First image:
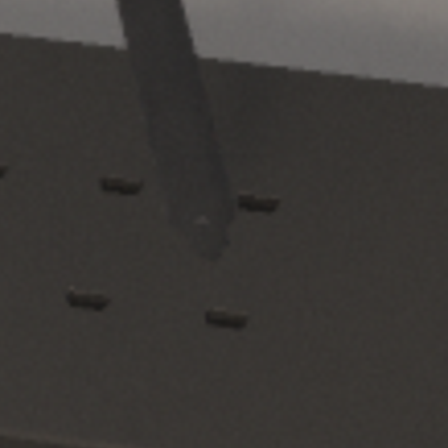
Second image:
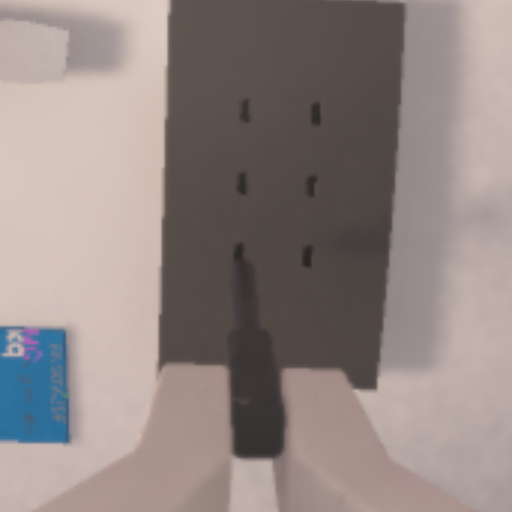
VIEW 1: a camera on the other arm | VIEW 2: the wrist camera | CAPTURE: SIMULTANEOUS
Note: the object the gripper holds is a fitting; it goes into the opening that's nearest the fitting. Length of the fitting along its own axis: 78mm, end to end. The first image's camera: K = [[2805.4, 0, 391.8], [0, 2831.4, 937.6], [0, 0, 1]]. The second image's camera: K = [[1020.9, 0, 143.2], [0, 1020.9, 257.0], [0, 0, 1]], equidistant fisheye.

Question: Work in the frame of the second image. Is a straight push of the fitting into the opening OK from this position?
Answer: Yes. It's lined up and straight, so guide it straight in.
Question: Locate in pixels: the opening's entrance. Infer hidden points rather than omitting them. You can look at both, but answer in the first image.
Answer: (226, 318)
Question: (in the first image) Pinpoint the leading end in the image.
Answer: (211, 258)
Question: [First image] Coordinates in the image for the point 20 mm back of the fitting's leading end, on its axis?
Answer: (179, 126)
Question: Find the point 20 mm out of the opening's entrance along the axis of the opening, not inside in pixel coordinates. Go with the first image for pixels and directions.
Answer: (196, 195)
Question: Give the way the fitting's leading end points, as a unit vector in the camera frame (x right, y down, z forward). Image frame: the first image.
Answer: [0.08, 0.37, 0.93]
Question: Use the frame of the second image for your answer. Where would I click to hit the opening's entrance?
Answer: (239, 253)
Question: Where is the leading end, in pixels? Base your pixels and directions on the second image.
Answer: (240, 266)
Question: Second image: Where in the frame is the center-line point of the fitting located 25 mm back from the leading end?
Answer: (244, 303)
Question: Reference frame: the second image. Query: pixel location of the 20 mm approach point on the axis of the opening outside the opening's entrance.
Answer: (241, 280)
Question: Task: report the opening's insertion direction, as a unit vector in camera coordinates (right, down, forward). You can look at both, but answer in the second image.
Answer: [0.07, -0.24, 0.97]
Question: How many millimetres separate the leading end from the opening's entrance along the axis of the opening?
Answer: 10 mm
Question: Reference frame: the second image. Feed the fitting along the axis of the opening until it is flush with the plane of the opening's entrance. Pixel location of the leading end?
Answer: (239, 253)
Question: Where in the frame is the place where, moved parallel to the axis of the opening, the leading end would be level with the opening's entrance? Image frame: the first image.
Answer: (226, 318)
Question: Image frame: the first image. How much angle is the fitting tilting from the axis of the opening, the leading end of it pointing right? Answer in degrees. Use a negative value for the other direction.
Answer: 0
